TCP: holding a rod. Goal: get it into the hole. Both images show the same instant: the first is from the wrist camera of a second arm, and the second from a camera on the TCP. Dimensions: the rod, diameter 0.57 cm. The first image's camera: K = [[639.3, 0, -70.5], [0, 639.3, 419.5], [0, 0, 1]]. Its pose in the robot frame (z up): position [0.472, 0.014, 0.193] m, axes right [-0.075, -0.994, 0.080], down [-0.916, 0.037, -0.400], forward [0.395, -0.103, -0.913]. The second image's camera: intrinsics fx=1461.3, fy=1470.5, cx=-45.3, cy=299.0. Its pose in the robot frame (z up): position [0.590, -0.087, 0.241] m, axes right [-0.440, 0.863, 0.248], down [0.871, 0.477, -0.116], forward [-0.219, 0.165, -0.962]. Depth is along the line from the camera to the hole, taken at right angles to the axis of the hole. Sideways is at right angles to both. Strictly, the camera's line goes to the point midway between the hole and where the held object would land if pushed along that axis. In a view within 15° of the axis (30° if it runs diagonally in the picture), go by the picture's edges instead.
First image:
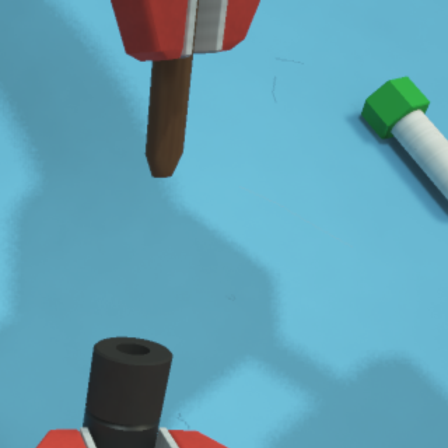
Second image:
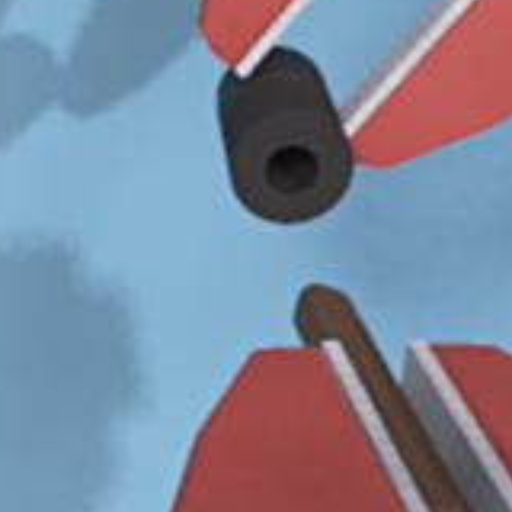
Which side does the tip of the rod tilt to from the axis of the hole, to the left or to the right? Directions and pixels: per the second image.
Left

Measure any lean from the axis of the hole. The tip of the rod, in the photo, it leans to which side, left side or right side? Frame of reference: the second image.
left

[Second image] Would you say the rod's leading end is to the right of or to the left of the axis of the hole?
Left

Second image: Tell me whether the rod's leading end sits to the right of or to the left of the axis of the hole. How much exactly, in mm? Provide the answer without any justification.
Left, 1.3 mm

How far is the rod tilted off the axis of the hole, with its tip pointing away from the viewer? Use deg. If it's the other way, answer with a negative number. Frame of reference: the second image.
-3
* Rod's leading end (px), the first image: (162,175)
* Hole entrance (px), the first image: (132,349)
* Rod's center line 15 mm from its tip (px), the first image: (171,69)
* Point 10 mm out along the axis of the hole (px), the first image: (142,294)
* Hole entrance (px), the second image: (291,170)
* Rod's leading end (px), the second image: (314,297)
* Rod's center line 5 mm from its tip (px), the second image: (327,323)
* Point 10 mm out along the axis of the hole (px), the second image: (302,207)
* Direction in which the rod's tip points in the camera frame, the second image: [-0.03, -0.48, 0.88]
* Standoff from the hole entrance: 29.0 mm
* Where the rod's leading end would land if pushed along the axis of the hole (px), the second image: (280,176)
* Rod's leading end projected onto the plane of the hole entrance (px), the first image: (133,346)
